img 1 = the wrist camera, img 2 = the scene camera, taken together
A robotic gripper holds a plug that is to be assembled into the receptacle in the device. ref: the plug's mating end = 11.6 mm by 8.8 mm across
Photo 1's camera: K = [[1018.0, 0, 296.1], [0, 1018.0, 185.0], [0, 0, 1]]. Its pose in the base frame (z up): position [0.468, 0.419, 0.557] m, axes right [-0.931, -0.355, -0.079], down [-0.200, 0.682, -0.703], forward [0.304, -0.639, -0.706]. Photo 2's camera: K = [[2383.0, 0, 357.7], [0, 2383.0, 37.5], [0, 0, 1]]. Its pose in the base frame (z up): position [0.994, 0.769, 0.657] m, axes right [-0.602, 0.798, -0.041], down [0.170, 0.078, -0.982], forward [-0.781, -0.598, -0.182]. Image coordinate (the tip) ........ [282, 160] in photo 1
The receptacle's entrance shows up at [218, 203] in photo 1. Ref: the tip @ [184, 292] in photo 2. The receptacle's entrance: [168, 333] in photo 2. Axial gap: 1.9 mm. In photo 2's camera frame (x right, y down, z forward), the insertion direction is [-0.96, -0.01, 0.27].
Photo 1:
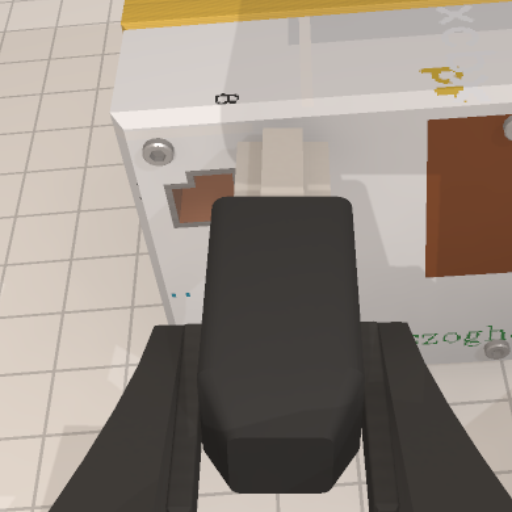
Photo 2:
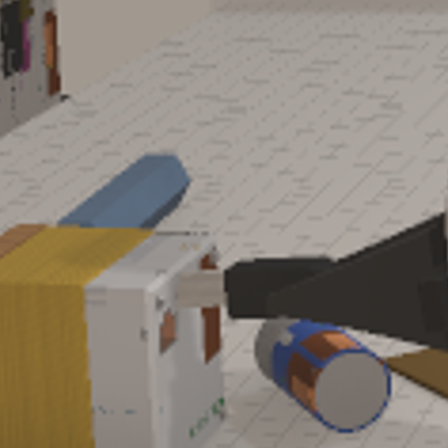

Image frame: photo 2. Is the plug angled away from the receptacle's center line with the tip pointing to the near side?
No
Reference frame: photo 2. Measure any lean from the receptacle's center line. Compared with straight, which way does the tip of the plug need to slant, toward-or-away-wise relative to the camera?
Toward the camera
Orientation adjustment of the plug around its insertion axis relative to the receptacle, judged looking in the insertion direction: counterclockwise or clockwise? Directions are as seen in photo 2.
counterclockwise
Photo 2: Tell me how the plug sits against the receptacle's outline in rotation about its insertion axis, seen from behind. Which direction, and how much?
Clockwise, 5 degrees
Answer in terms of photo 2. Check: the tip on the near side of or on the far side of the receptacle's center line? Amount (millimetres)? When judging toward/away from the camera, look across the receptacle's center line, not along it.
6.5 mm to the far side
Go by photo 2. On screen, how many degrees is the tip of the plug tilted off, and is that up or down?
5°, down
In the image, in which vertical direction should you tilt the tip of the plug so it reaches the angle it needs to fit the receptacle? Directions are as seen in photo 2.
Up
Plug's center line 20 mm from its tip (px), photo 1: [282, 269]
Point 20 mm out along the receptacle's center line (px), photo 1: [211, 319]
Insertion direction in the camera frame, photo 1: [-0.02, -0.71, 0.71]
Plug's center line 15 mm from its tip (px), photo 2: [234, 289]
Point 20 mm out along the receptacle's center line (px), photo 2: [236, 336]
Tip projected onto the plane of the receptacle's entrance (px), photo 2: [177, 292]
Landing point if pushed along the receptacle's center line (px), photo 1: [282, 151]
